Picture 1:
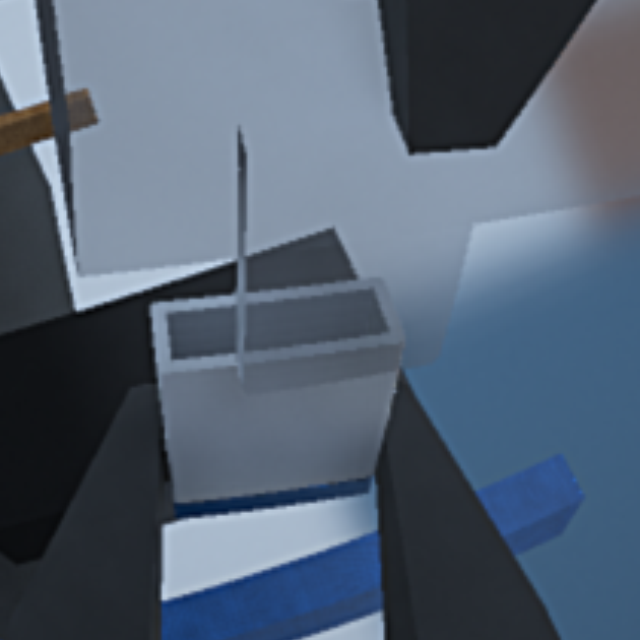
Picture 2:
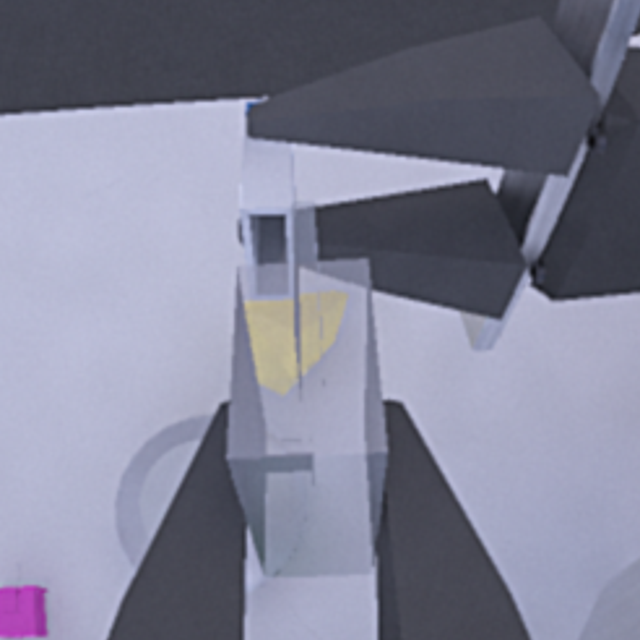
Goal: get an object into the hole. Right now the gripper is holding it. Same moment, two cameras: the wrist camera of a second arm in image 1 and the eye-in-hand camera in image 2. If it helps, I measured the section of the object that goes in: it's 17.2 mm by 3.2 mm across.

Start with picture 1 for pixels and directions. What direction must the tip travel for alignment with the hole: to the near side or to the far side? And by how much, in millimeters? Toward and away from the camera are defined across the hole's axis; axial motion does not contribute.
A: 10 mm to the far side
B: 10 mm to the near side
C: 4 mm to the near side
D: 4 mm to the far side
D

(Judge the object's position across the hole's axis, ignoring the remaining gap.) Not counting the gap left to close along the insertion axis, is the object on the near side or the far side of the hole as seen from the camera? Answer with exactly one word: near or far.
near

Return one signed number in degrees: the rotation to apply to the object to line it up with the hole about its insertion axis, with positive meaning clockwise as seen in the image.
2

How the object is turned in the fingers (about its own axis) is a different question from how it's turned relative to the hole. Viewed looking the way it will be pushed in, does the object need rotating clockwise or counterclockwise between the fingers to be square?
clockwise

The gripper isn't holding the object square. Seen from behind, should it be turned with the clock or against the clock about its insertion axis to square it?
It should be turned with the clock.

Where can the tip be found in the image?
(338, 366)

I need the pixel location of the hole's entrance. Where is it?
(276, 323)

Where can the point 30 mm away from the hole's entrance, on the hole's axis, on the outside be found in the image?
(288, 30)

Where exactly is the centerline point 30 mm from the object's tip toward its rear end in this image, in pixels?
(376, 68)

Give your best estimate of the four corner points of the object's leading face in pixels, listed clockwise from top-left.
(241, 367), (421, 337), (432, 363), (248, 395)

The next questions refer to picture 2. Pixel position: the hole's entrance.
(270, 257)

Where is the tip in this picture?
(306, 238)

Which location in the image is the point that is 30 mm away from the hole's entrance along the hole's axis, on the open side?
(268, 420)

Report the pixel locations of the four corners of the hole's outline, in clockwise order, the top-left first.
(248, 214), (285, 213), (289, 294), (256, 295)

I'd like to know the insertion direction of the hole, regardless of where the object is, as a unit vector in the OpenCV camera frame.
[0.02, -0.65, 0.76]

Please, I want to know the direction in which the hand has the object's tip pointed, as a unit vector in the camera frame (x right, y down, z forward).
[0.03, -0.65, 0.76]

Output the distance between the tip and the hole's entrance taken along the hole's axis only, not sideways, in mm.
0 mm

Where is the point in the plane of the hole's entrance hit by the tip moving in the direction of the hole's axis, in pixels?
(306, 237)

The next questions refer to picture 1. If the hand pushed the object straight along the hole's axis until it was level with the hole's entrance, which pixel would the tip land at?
(338, 368)
